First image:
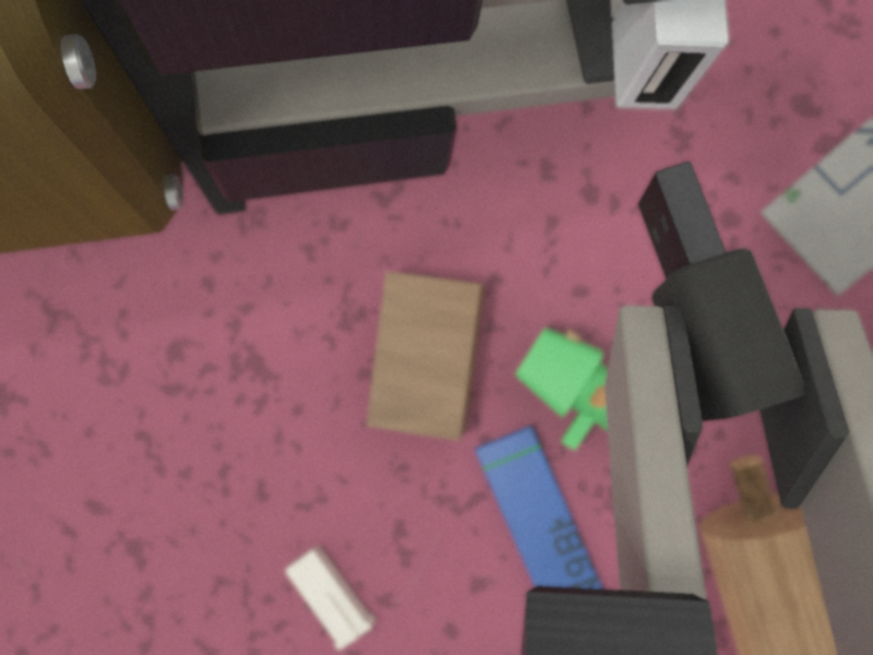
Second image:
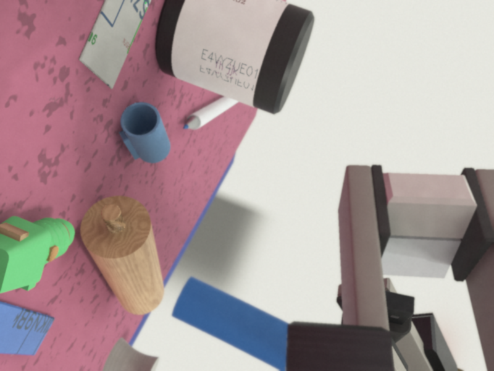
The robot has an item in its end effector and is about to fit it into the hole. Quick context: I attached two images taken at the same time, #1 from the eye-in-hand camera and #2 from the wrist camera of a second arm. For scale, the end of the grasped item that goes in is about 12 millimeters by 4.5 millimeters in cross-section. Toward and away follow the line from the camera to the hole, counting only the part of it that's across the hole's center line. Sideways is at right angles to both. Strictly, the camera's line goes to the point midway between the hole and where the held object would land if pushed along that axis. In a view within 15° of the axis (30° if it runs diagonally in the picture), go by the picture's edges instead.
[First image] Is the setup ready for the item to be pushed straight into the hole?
No. Swing the item's back end 16.2° left and 6.9° to the near side, pivoting on its tip. Turn it 8.8° clockwise, as seen from its back end. Move the item 2 mm right. Then slide it straight in.

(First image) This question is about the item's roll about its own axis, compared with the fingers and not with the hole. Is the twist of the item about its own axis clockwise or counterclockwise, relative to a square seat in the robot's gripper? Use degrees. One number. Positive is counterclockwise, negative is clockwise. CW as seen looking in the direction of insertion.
-0.2
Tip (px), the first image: (661,182)
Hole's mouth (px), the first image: (668,79)
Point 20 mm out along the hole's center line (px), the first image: (677,229)
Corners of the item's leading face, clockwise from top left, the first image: (653,171), (690,159), (668,192), (636,203)
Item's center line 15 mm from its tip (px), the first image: (704,294)
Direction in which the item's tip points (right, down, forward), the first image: [-0.30, -0.94, 0.17]
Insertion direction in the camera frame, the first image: [0.00, -0.98, 0.20]
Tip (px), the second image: (389,300)
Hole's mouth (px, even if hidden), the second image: (403,262)
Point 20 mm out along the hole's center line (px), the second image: (388,309)
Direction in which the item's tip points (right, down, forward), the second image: [-0.06, -0.50, -0.86]
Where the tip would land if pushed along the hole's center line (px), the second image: (400,266)
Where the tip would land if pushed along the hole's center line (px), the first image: (655,82)

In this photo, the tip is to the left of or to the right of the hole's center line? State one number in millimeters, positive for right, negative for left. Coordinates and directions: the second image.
0
